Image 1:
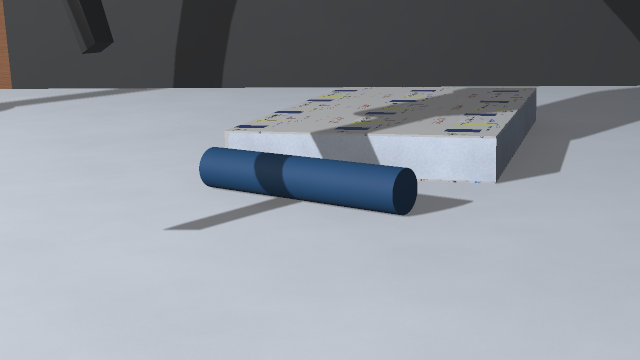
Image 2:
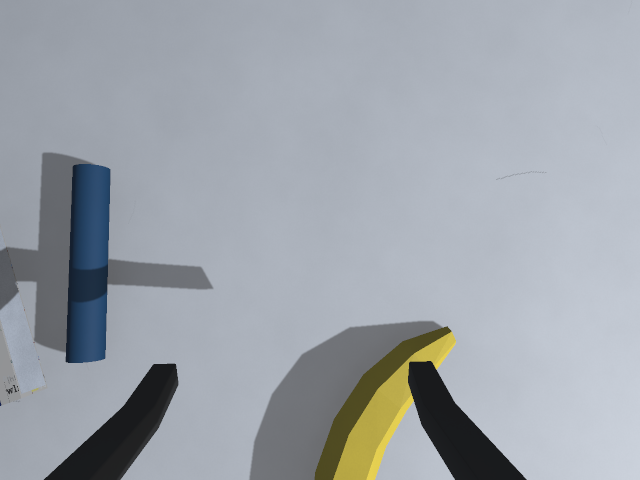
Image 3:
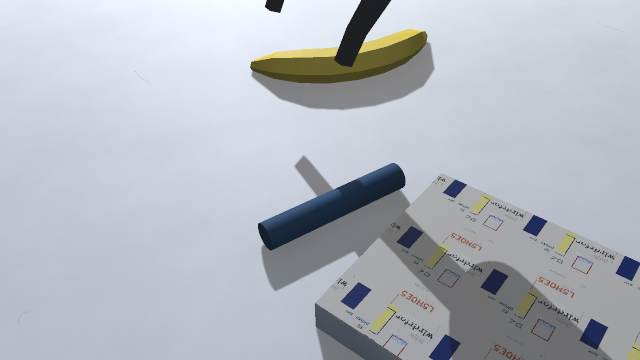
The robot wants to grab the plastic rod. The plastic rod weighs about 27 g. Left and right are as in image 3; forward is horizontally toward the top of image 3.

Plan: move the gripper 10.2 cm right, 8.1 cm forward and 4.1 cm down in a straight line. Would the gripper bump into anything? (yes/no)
no
